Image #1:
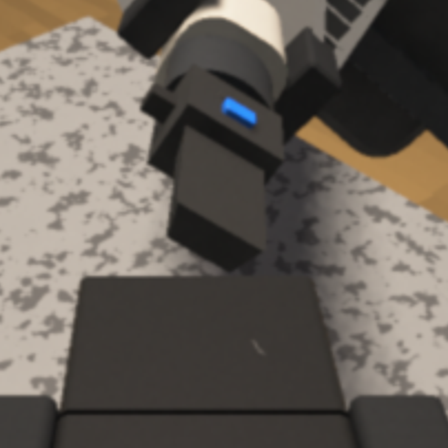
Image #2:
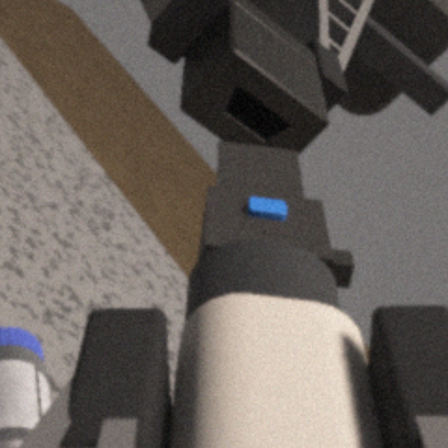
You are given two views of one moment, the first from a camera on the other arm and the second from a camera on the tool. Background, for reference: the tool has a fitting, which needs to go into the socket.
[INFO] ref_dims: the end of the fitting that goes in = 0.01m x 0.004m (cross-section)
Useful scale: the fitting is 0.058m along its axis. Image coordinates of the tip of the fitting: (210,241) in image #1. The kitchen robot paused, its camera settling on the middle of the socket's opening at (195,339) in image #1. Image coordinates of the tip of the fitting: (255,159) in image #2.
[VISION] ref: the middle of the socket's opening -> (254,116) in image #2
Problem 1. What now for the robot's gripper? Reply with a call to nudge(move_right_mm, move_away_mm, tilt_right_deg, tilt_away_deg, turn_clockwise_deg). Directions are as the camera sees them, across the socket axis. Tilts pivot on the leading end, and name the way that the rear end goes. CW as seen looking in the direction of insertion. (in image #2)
nudge(0.3, 2.1, 0, 5, 32)
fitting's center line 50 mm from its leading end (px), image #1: (221,54)
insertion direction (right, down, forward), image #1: [0.00, 0.45, -0.89]
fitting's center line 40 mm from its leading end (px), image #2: (266,366)
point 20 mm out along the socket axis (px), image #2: (260,194)
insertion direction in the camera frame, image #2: [0.00, -0.53, 0.85]
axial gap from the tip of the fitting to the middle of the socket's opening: 15.1 mm
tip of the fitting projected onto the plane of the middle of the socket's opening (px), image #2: (251,103)
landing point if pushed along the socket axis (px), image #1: (216,326)

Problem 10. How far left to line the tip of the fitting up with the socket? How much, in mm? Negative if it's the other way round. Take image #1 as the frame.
1.7

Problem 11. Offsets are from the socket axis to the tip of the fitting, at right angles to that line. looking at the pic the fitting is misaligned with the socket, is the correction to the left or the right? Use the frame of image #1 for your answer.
to the left
